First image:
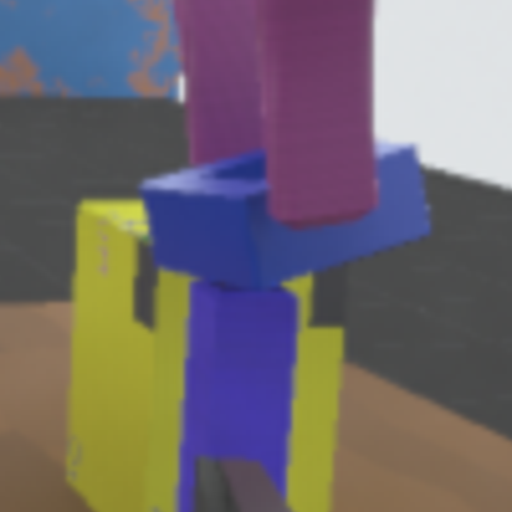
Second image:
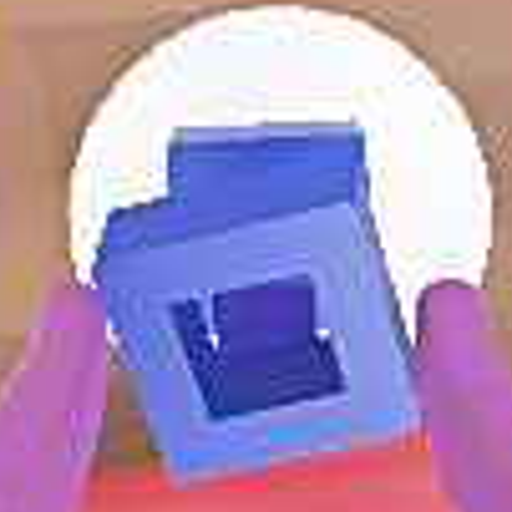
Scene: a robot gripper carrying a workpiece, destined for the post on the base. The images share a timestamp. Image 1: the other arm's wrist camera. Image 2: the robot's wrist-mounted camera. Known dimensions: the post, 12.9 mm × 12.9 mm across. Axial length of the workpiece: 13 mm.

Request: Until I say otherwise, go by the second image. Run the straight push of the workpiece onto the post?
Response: Not yet. Tilt the workpiece's rear end 14° nearer to the camera, pivoting on its leading end. Twist it 13° clockwise, as seen from its rear end. Move the workpiece 6 mm further from the camera. Then guide it straight on.
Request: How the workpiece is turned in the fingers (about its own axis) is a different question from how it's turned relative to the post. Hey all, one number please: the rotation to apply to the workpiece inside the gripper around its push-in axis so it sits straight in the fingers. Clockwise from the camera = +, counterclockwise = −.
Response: 16°
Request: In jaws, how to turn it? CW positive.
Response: +16°
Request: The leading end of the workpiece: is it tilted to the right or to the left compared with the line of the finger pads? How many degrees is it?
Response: 3° right
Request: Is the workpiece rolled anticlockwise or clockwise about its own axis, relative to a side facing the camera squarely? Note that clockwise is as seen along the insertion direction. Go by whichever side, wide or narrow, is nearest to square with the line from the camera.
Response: anticlockwise
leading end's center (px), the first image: [288, 251]
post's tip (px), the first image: [244, 283]
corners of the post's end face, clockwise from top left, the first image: [199, 275], [266, 275], [291, 290], [222, 291]
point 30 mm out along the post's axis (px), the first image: [258, 82]
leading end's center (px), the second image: [264, 289]
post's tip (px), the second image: [265, 328]
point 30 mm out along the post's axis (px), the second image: [261, 413]
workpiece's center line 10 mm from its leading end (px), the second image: [260, 333]
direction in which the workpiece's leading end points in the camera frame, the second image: [0.05, -0.52, 0.85]
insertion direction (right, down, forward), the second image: [0.02, -0.30, 0.95]
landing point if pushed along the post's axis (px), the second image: [264, 278]
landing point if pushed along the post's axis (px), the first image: [285, 283]
